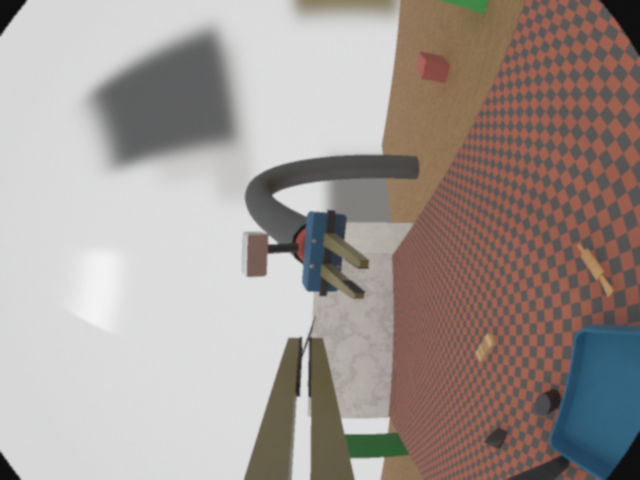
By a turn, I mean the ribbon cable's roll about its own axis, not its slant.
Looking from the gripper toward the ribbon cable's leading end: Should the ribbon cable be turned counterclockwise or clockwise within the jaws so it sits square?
counterclockwise

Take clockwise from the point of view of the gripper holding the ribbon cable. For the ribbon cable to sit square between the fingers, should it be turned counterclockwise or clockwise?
counterclockwise

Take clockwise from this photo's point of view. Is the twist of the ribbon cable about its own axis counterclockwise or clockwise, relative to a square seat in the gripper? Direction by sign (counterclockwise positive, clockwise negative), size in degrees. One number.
-18

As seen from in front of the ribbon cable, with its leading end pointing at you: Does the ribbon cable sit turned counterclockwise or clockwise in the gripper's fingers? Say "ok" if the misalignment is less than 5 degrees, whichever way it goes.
counterclockwise
